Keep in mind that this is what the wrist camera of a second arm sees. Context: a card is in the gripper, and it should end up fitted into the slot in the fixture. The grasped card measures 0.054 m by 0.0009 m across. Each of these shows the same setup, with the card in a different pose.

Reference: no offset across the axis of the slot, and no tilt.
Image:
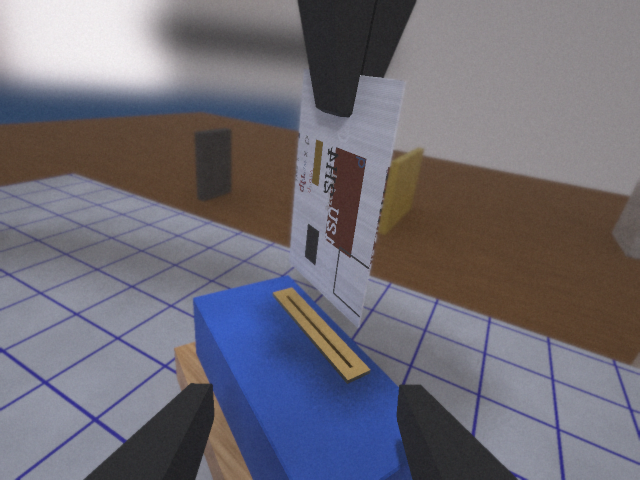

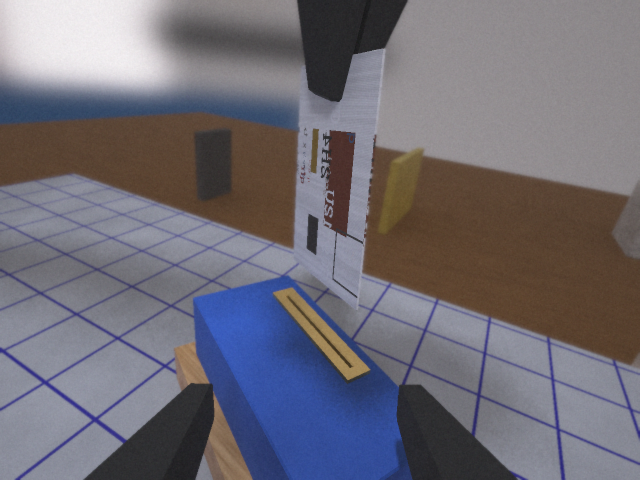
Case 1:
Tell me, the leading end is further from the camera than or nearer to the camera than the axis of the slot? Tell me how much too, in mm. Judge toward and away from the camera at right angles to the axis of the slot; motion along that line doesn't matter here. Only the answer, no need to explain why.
0.0 mm
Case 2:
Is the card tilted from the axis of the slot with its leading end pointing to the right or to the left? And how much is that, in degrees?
3° right
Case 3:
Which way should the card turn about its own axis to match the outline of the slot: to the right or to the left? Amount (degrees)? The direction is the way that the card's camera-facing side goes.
5° right
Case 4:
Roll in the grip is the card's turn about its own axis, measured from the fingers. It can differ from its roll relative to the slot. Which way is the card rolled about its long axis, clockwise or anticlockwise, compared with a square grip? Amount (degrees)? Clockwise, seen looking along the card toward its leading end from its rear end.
4° clockwise
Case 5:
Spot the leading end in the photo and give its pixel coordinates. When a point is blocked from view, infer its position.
(320, 281)
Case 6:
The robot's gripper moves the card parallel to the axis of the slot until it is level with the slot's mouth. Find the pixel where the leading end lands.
(315, 326)
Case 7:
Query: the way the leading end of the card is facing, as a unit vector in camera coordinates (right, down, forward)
[-0.06, 0.95, 0.31]
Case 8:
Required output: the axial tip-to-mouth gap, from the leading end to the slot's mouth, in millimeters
24.3

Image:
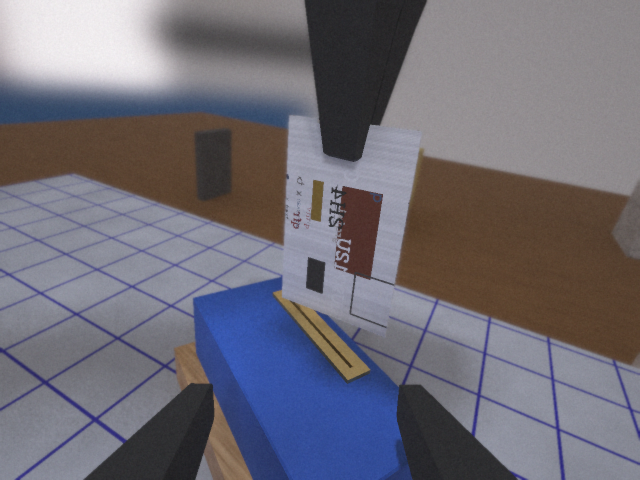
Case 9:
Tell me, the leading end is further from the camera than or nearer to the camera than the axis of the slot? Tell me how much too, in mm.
4.8 mm further
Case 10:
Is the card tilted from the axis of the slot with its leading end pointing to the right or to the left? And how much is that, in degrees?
2° right
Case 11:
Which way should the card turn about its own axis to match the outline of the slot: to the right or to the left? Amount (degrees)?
27° left
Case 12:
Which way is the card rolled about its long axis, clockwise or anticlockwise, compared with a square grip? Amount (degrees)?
1° anticlockwise
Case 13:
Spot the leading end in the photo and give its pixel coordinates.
(330, 315)
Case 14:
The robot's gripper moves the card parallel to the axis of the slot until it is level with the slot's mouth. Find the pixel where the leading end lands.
(329, 321)
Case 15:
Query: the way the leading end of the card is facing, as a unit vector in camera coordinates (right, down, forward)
[-0.08, 0.92, 0.39]
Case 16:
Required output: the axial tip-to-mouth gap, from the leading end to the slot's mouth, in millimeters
3.3

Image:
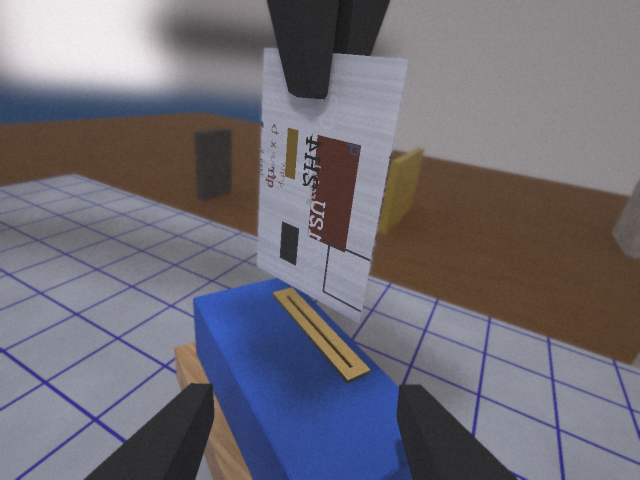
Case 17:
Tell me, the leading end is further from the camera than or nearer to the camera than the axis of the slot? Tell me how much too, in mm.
9.5 mm nearer
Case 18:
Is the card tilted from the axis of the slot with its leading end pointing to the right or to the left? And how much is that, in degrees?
0°
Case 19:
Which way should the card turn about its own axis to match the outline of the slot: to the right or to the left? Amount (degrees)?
18° left
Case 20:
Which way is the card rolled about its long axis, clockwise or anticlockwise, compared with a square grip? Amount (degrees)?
18° anticlockwise
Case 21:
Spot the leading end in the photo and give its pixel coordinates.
(303, 291)
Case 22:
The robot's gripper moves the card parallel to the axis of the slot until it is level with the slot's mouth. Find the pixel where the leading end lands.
(298, 338)
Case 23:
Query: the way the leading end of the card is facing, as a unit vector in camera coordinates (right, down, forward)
[-0.10, 0.90, 0.43]
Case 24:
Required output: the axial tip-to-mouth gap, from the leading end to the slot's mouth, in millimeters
24.3

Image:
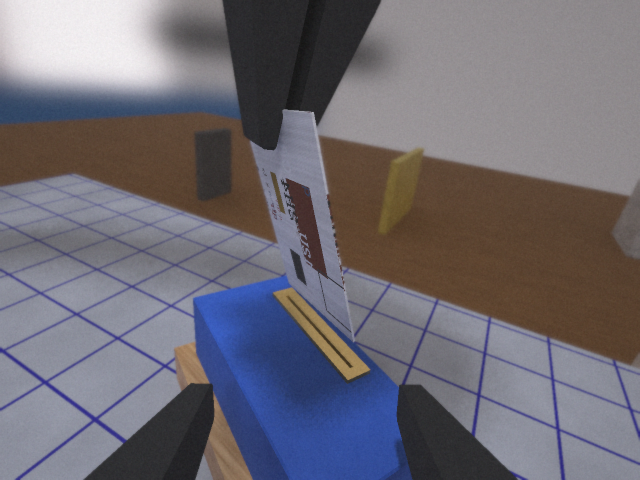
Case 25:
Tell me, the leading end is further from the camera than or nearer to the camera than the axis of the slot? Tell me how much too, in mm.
0.0 mm
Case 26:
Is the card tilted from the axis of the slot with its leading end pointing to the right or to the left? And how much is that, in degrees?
16° right
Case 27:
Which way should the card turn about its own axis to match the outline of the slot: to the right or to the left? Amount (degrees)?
1° right
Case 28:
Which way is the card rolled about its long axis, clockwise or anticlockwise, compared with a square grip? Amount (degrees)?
2° clockwise
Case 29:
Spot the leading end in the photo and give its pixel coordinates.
(317, 308)
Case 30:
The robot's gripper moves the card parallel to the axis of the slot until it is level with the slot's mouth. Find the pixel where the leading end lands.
(315, 326)
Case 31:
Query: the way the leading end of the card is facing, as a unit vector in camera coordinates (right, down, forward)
[0.18, 0.86, 0.48]
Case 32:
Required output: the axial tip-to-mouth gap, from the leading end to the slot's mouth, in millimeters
9.9

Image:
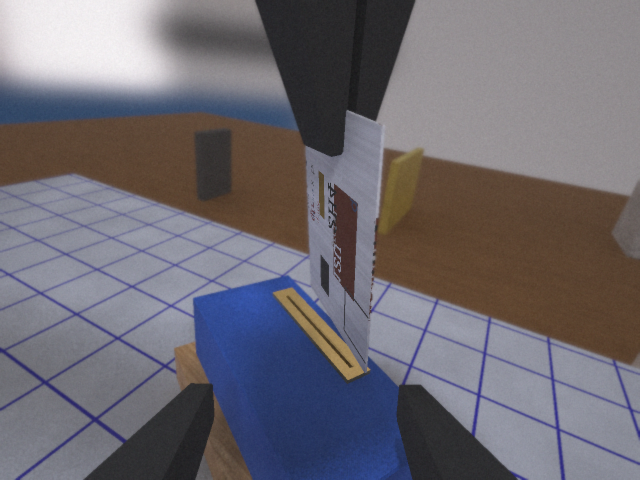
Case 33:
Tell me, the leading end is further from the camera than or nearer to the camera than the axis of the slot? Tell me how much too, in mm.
10.5 mm nearer
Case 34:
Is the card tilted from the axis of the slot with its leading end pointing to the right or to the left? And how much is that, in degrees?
6° right
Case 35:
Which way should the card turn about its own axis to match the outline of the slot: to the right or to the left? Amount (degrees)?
11° right
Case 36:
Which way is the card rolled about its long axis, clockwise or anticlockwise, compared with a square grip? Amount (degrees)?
11° clockwise
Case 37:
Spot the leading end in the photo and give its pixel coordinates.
(334, 323)
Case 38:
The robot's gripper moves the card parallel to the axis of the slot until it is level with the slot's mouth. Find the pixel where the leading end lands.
(331, 344)
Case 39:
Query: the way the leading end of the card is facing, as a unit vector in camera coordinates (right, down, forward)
[0.02, 0.86, 0.51]
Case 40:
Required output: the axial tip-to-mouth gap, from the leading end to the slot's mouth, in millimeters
11.5

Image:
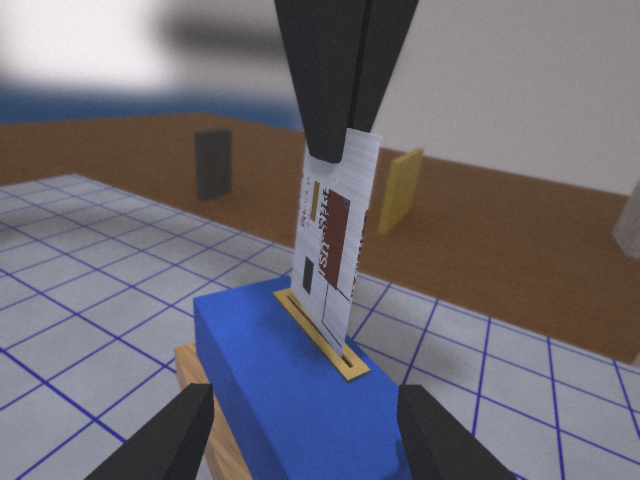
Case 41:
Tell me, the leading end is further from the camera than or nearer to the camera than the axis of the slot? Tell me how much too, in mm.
2.2 mm further
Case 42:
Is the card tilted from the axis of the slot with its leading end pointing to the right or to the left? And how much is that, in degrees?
1° left
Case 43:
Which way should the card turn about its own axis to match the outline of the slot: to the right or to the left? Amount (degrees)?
8° right
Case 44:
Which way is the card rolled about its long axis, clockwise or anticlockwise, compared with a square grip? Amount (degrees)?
8° clockwise
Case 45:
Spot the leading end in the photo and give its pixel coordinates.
(312, 319)
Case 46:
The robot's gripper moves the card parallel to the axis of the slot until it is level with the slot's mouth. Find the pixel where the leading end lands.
(312, 322)
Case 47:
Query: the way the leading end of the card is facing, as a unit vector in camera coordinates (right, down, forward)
[-0.12, 0.92, 0.36]
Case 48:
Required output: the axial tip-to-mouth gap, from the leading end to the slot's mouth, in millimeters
1.7

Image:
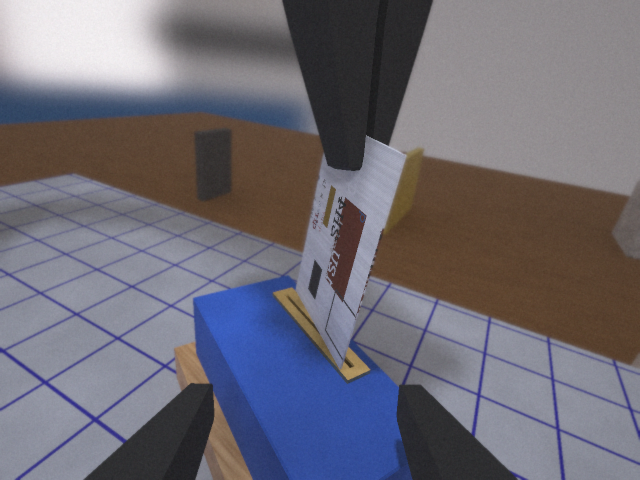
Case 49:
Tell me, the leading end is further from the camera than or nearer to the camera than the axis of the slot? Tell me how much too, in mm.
0.2 mm nearer
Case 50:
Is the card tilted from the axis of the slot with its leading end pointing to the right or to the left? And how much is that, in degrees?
5° left
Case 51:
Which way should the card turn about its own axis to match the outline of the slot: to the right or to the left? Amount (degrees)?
11° right
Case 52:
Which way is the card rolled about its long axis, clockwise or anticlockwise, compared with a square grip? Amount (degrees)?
11° clockwise
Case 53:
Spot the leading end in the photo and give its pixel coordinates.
(315, 324)
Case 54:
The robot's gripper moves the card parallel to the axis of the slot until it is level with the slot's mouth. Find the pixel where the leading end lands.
(315, 326)
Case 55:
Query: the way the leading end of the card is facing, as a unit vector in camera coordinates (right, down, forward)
[-0.20, 0.88, 0.42]
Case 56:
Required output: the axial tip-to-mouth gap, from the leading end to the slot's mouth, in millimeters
1.1
